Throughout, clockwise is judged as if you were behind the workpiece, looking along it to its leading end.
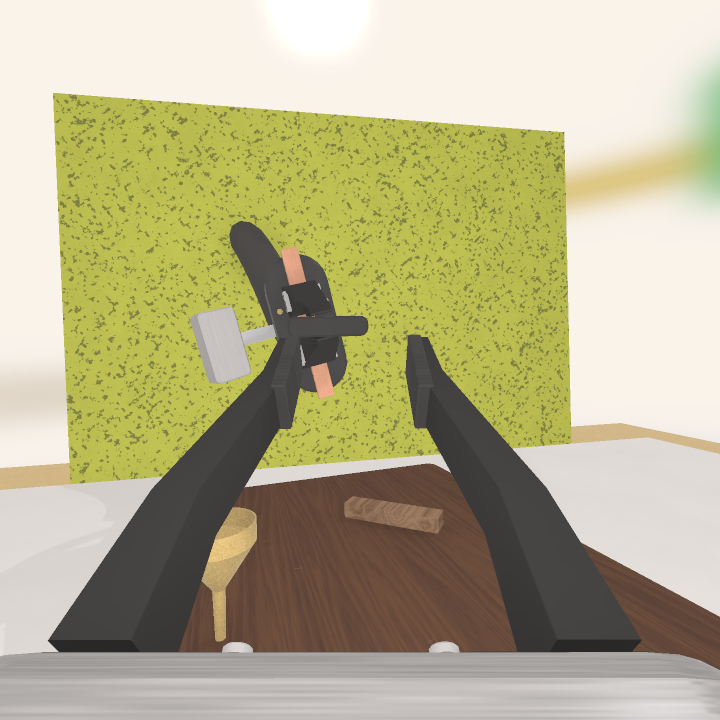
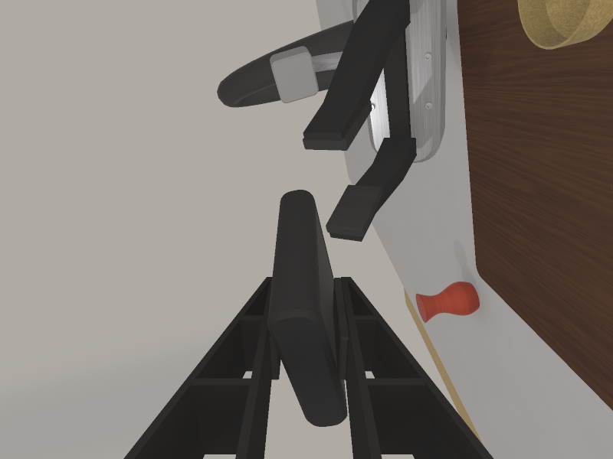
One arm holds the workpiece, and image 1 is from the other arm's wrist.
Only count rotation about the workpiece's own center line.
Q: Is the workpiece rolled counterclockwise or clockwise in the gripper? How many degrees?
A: 12° counterclockwise
